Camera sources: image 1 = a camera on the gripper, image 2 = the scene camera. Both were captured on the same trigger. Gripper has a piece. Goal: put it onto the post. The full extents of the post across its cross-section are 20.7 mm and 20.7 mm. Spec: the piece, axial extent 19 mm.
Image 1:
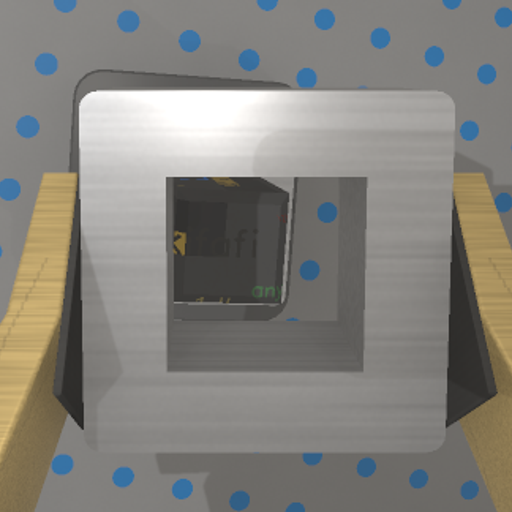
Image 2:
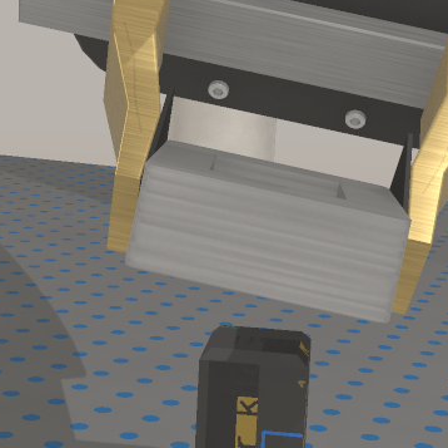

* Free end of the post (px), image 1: [232, 249]
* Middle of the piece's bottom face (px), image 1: [255, 240]
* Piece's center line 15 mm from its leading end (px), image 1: [263, 267]
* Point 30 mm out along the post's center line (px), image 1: [275, 301]
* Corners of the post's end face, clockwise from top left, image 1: [189, 201], [281, 205], [274, 296], [182, 294]
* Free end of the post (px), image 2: [257, 339]
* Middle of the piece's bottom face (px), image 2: [257, 269]
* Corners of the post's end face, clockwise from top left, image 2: [221, 324], [301, 331], [297, 354], [211, 347]
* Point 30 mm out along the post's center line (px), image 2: [265, 190]
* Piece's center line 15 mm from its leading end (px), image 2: [274, 194]
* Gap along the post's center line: 15.3 mm
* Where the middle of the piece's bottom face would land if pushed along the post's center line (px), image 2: [253, 345]
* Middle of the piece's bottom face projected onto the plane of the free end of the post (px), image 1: [236, 221]

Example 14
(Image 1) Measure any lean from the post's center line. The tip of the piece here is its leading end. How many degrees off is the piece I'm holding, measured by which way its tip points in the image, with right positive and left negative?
9.1°

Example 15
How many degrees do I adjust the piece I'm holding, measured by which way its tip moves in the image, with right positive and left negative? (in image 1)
-9.1°

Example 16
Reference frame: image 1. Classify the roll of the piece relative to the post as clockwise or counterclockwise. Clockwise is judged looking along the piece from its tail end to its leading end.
Counterclockwise

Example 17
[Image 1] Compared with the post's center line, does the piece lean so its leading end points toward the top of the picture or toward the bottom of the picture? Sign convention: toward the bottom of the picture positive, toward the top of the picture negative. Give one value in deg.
-1.3

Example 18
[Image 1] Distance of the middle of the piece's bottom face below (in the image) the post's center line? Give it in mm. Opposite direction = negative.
-5.0

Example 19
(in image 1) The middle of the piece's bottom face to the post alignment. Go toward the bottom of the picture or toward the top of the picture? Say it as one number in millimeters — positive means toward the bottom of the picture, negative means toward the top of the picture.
5.0
